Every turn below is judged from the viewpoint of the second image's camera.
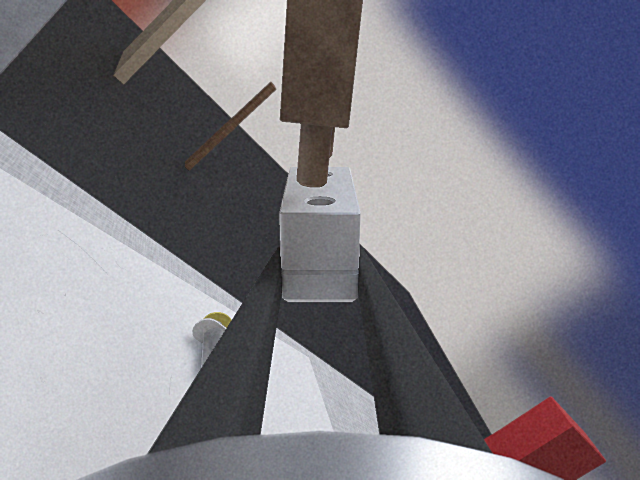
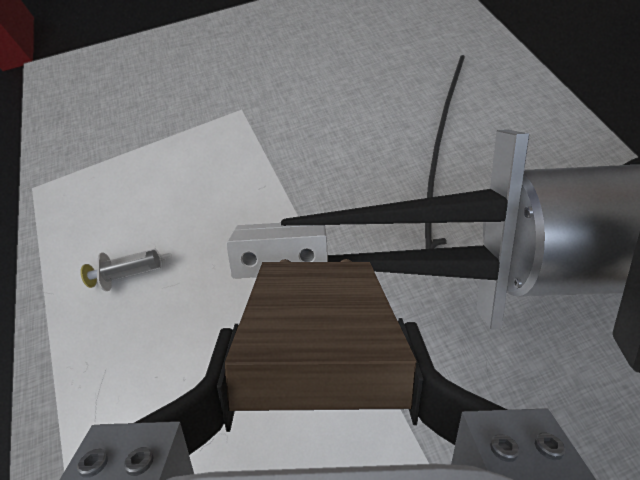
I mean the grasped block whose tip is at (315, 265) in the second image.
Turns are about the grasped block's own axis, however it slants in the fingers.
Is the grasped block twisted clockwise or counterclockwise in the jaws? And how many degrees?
Clockwise, 2°
